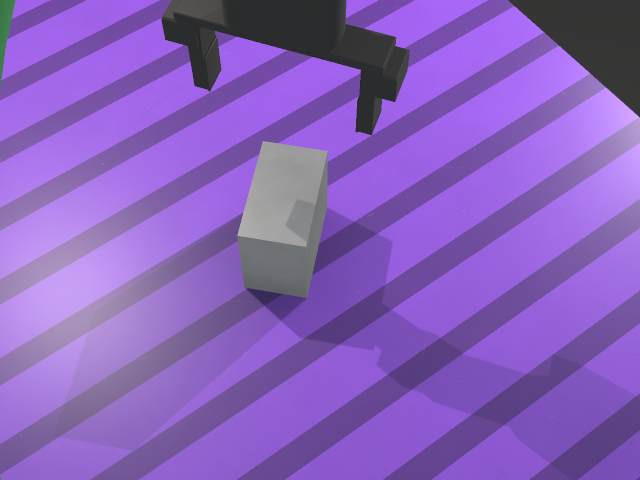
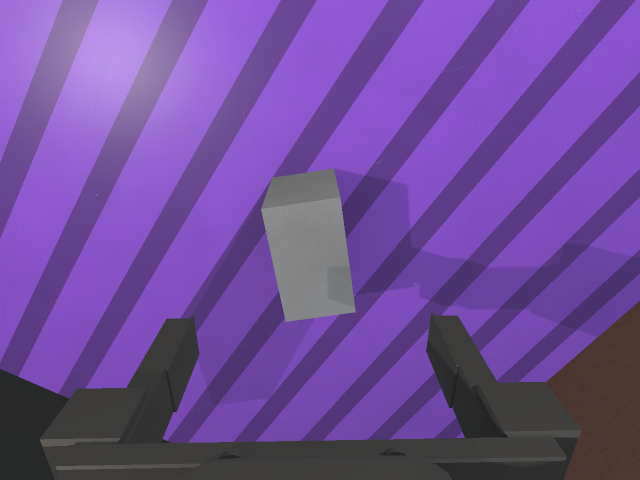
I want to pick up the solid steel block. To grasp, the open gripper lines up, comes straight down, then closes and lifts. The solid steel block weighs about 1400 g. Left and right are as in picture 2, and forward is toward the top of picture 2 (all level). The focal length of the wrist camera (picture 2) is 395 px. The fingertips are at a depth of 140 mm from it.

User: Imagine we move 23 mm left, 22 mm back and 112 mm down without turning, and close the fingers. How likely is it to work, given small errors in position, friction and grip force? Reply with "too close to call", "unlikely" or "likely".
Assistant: unlikely
